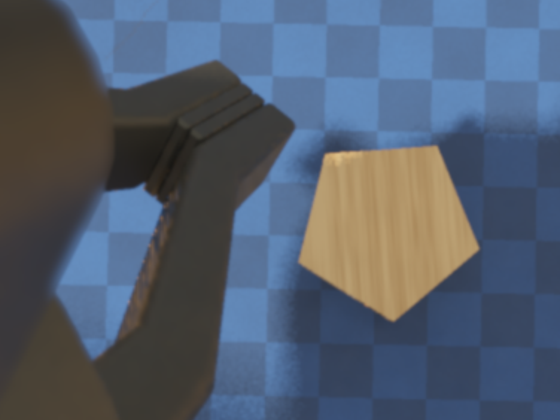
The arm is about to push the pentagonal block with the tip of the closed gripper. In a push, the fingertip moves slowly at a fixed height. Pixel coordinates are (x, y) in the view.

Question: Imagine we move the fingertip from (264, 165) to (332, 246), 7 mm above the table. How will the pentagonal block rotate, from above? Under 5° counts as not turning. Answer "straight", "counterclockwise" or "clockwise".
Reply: counterclockwise
